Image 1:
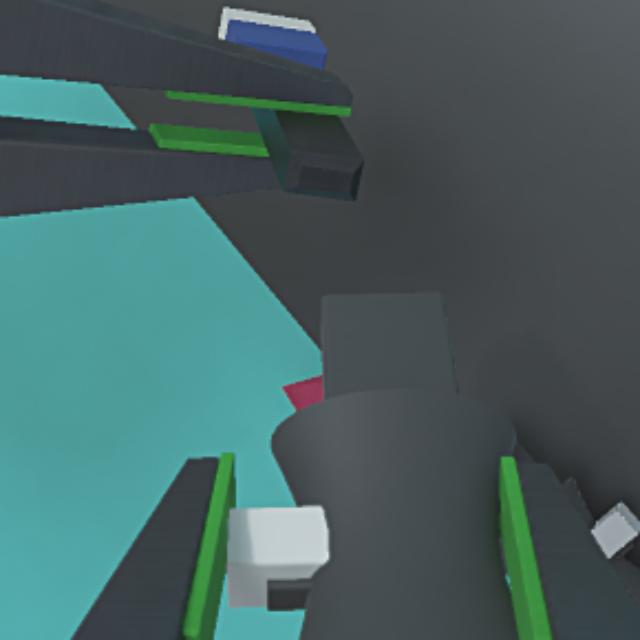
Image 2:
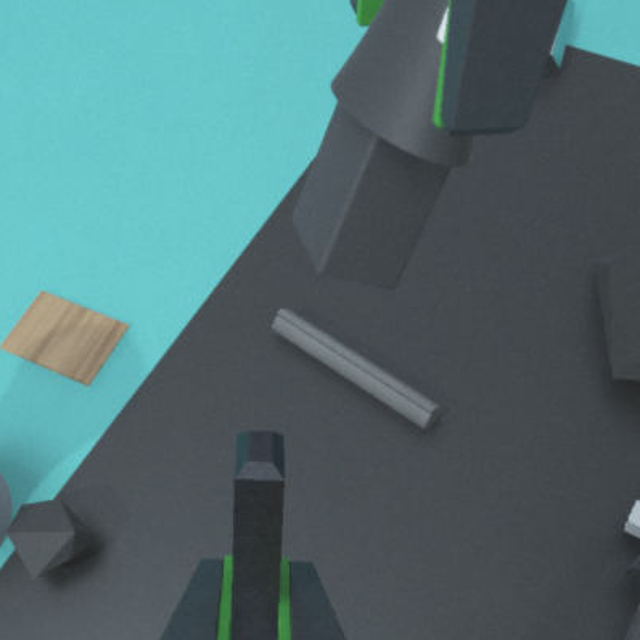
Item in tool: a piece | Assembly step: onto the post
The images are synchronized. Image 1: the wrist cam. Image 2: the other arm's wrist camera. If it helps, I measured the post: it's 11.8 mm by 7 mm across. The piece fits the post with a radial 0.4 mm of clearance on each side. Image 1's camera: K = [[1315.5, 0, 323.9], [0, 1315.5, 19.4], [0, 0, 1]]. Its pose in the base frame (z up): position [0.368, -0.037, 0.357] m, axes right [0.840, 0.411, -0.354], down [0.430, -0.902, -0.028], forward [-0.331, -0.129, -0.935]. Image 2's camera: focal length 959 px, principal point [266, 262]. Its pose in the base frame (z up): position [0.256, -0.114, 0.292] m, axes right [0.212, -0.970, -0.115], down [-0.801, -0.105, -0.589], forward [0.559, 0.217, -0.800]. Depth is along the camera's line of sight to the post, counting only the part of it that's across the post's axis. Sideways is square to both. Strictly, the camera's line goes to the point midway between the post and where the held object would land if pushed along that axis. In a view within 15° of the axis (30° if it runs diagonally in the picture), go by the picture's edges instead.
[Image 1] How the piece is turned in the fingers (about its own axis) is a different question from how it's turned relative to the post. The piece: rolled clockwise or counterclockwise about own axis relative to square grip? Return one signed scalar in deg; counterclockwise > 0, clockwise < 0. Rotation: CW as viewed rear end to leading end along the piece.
-1
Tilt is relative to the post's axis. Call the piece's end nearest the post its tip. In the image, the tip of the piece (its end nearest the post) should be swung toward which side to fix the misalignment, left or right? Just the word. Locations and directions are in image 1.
left
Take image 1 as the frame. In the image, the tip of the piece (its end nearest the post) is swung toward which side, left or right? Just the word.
right
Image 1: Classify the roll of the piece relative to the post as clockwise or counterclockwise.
counterclockwise
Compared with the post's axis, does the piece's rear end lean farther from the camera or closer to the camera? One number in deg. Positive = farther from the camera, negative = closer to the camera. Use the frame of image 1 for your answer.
+12
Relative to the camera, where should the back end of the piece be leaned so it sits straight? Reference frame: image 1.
Toward the camera
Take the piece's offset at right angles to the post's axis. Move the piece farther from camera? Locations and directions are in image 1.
No
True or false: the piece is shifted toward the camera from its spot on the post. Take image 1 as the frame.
False
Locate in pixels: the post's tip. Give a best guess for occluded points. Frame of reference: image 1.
[325, 179]
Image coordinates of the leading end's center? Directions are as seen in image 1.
[381, 325]
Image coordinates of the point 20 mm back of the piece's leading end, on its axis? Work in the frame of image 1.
[393, 437]
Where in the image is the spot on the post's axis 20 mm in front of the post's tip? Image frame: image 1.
[349, 228]
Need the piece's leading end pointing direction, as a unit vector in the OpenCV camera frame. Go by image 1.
[-0.03, -0.49, 0.87]
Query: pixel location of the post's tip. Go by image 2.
[260, 446]
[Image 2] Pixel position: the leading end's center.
[341, 253]
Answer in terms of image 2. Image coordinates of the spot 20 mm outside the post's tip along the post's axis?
[264, 319]
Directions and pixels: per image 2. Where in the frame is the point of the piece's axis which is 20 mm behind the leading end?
[397, 122]
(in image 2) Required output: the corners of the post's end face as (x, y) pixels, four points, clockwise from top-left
[249, 430], [272, 431], [272, 462], [247, 461]
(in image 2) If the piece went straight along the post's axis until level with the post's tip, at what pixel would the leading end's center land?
[330, 429]
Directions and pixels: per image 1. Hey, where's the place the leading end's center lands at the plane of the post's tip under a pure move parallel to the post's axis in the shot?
[345, 245]
